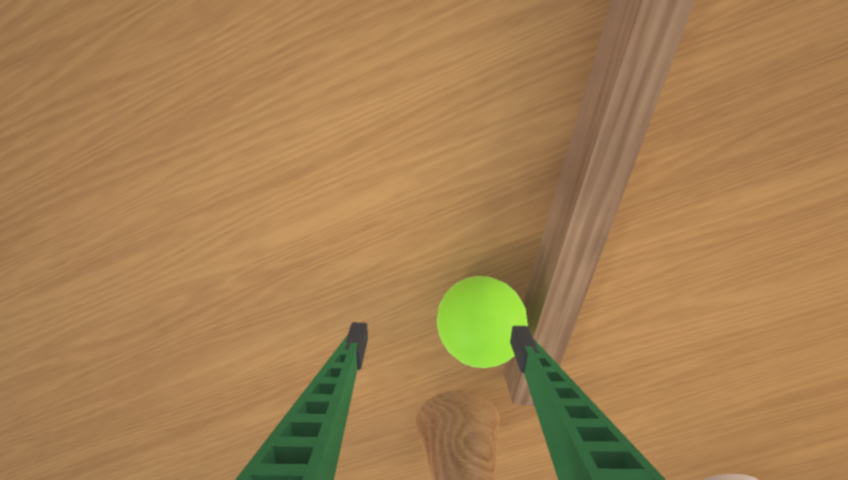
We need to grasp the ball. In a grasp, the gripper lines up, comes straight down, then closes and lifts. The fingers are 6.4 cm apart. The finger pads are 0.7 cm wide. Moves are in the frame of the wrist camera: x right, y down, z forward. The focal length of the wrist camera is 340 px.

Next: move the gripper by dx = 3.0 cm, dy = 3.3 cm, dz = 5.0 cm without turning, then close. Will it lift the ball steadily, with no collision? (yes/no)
no

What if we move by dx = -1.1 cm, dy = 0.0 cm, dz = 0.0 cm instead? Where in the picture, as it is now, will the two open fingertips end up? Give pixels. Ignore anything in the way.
(342, 331) and (485, 334)

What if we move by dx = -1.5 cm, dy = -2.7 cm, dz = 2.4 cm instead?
(346, 266) and (469, 269)

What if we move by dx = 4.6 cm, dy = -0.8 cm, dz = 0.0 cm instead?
(471, 313) and (613, 316)
